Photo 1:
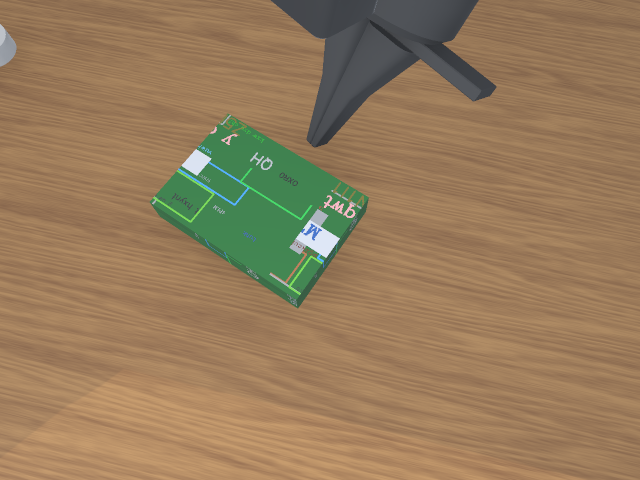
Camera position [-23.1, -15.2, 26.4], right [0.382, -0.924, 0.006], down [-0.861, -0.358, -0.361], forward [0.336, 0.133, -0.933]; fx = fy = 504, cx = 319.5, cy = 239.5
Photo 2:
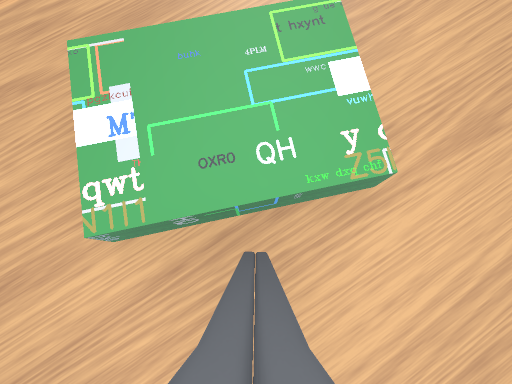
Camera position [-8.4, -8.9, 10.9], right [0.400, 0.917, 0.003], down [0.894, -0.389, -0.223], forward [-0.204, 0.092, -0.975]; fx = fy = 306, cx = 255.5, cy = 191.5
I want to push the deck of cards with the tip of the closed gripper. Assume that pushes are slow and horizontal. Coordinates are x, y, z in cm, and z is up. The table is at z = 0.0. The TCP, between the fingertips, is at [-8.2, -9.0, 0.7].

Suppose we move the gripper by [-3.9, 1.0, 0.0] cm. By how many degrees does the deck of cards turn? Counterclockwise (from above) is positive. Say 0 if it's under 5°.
0
